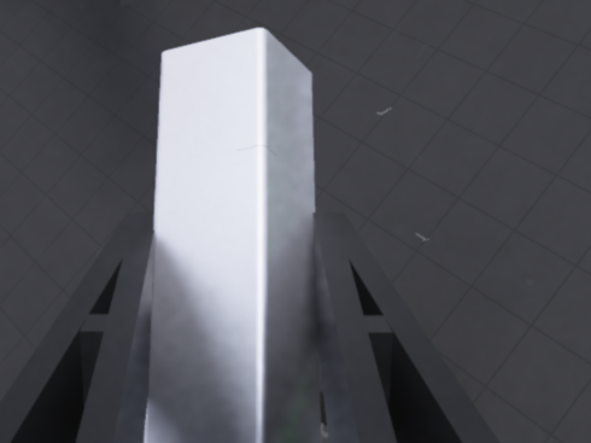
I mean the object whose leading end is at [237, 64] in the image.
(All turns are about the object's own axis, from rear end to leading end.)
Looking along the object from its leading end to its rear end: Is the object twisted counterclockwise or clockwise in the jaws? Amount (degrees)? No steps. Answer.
28° clockwise
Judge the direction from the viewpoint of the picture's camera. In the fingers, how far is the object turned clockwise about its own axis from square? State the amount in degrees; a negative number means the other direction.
-28
